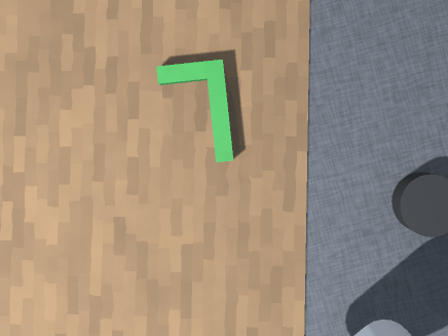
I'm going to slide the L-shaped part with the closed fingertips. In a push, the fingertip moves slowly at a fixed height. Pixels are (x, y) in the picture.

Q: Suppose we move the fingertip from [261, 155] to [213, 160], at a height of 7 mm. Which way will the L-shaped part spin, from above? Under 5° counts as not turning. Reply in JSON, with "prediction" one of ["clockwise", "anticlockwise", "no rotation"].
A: {"prediction": "clockwise"}
